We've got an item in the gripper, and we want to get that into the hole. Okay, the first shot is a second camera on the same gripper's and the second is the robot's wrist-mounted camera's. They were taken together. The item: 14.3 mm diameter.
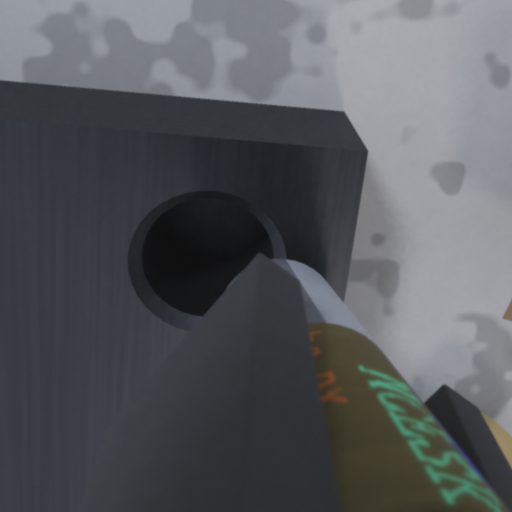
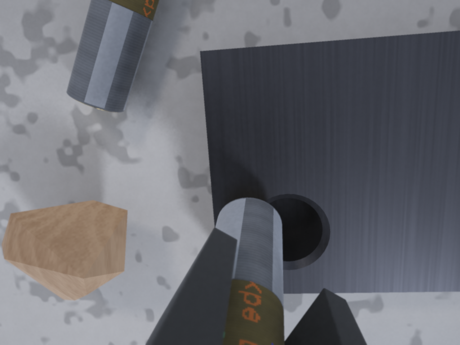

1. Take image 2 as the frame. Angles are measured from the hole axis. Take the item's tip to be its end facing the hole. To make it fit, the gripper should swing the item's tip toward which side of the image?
Left
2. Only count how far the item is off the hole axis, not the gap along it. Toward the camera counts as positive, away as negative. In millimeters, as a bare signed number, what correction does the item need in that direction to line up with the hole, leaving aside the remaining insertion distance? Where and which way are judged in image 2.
-4
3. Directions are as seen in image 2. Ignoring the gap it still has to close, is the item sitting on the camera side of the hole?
Yes
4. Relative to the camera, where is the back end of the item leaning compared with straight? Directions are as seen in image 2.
Away from the camera
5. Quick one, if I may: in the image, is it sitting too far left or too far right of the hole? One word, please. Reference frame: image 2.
left
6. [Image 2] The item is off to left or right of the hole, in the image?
Left
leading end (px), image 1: (277, 317)
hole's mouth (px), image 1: (207, 264)
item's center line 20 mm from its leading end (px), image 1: (307, 386)
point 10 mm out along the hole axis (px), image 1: (203, 307)
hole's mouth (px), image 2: (288, 233)
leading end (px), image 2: (249, 223)
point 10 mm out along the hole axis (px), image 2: (292, 252)
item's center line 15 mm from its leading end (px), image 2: (243, 272)
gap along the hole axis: 4 mm
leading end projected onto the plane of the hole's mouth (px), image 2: (249, 217)
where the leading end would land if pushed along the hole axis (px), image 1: (275, 300)
